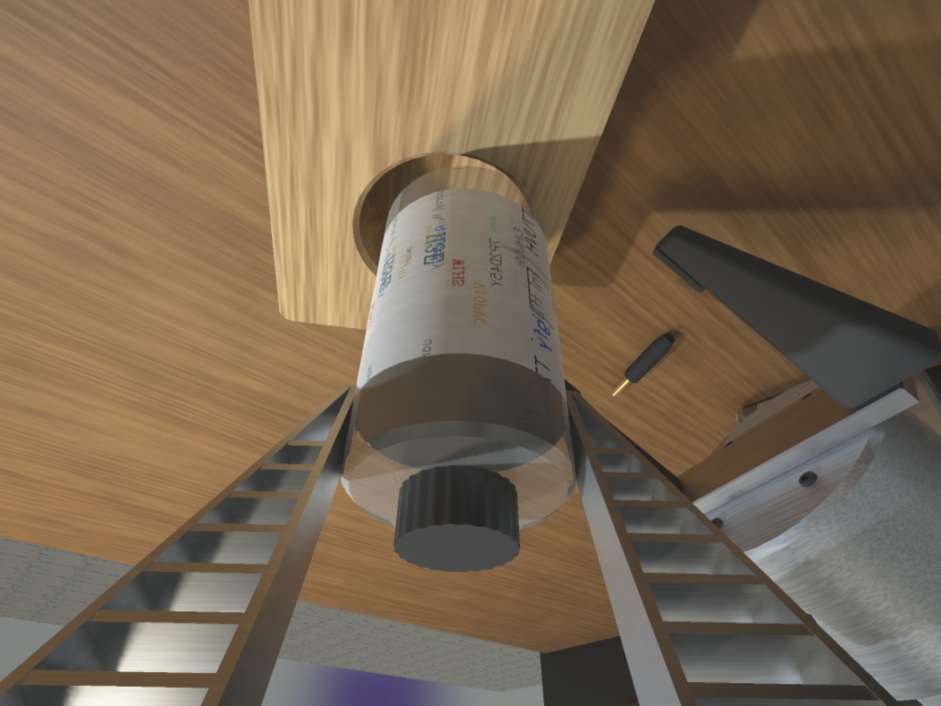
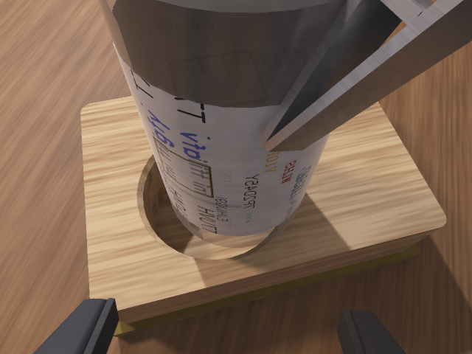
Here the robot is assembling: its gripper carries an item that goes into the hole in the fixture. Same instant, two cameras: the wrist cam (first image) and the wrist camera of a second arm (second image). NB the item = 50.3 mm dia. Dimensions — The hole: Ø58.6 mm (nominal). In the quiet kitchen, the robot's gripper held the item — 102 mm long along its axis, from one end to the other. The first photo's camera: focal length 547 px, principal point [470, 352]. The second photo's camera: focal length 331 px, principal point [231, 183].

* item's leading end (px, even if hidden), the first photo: [465, 233]
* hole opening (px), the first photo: [446, 237]
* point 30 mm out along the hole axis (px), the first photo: [444, 299]
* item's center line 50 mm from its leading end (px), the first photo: [462, 351]
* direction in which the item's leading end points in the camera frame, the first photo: [0.01, -0.76, 0.65]
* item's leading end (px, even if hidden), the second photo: [235, 186]
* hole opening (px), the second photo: [213, 187]
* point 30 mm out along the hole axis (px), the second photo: [209, 145]
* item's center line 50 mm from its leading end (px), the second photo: [238, 92]
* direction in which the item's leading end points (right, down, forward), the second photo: [0.00, 0.49, 0.87]
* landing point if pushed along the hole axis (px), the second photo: [235, 194]
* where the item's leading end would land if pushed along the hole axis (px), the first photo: [465, 220]
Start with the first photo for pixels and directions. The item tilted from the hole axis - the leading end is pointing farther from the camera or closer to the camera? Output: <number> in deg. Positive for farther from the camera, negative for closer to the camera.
0
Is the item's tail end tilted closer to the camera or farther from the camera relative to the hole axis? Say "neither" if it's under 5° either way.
neither
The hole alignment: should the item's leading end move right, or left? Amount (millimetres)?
left, 6 mm
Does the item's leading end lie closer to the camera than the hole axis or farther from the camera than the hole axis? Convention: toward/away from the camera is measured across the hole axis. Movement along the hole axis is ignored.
closer
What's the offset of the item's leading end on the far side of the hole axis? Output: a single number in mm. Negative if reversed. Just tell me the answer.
-7
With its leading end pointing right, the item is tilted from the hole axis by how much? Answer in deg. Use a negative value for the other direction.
+1
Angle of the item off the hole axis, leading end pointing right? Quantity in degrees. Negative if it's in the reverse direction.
+1
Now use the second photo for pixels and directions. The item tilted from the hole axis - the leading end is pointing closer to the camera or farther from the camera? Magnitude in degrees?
closer, 1°
